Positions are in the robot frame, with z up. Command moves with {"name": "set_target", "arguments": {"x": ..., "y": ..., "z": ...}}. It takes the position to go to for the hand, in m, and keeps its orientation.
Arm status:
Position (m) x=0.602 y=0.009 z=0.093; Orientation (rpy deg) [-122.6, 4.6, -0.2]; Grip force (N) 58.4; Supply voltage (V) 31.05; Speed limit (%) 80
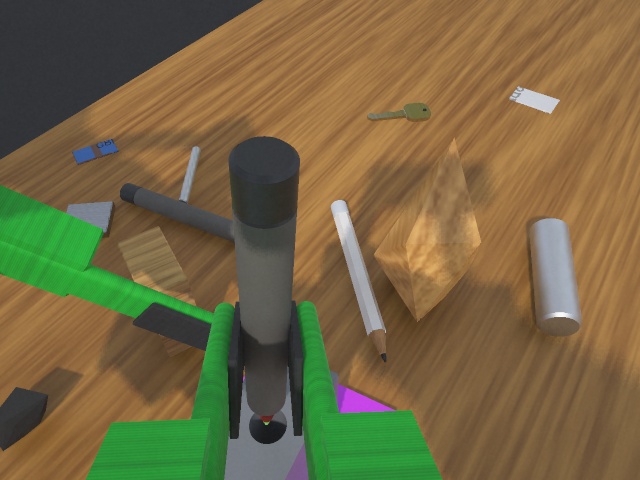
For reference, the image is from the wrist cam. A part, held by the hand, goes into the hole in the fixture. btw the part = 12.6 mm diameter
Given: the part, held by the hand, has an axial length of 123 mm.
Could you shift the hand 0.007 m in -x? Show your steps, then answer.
Now at x=0.602 y=0.009 z=0.093
Move by x=-0.007 y=0.000 z=0.000
x: 0.602 - 0.007 = 0.595
y: 0.009 + 0.000 = 0.009
z: 0.093 + 0.000 = 0.093
Answer: {"name": "set_target", "arguments": {"x": 0.595, "y": 0.009, "z": 0.093}}
